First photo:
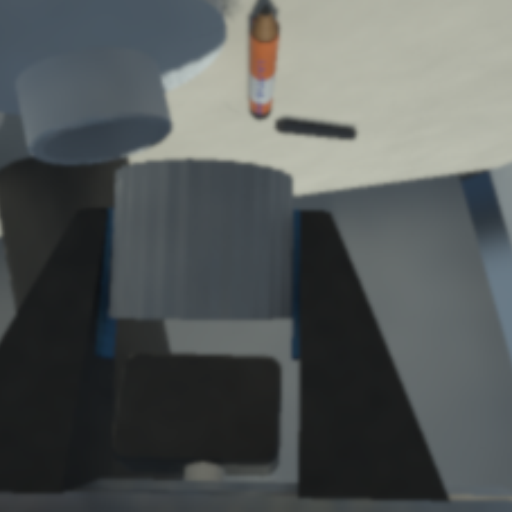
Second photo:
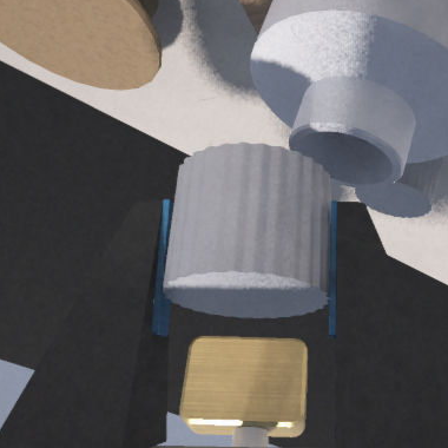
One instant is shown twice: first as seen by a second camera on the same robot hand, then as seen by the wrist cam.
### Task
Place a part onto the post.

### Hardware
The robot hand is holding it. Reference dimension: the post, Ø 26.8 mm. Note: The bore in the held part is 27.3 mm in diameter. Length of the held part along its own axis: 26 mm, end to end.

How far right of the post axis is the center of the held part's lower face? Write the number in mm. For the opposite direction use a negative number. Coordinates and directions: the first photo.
17.2
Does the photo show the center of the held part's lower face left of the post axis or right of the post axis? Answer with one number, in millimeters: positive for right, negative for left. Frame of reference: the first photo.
17.2
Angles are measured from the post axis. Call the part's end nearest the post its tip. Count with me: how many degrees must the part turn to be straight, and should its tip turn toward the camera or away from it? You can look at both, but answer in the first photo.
3 degrees, away from the camera.
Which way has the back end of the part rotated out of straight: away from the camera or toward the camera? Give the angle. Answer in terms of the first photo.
Away from the camera, 3°
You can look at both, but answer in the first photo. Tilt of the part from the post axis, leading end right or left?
right
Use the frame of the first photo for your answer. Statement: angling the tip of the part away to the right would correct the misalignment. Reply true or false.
false
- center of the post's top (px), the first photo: [103, 142]
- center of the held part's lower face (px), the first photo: [206, 177]
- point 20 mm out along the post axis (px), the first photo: [125, 244]
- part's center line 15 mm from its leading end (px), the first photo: [204, 256]
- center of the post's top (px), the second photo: [344, 159]
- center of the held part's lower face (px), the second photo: [255, 181]
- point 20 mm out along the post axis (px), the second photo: [320, 239]
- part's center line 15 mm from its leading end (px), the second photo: [250, 245]
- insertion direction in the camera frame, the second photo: [0.27, -0.88, 0.39]
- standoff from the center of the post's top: 11.2 mm
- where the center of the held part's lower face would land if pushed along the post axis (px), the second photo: [271, 139]
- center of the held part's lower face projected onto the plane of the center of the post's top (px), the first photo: [193, 122]
